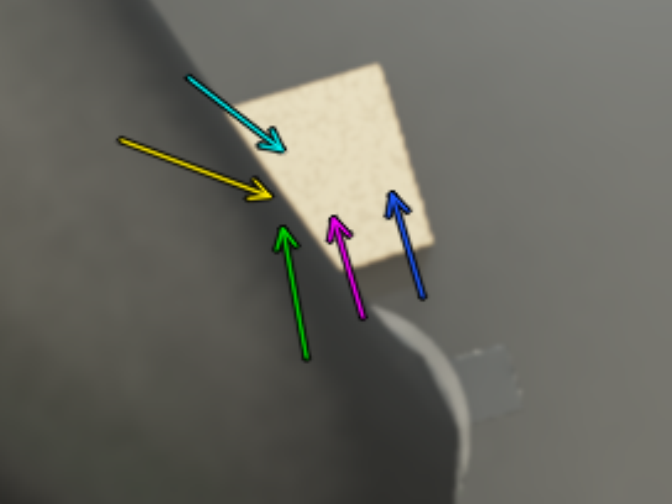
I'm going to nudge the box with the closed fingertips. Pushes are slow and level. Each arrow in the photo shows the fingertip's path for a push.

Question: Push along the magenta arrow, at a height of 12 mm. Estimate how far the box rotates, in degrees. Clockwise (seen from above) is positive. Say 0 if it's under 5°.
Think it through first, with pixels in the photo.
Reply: The push goes from (363, 317) to (333, 218).
In the photo, it goes mostly up.
The center of mass is at (321, 180).
The push's line passes through the center of mass.
Pushing up, through the center of mass, slides it with almost no turn.
Answer: 0
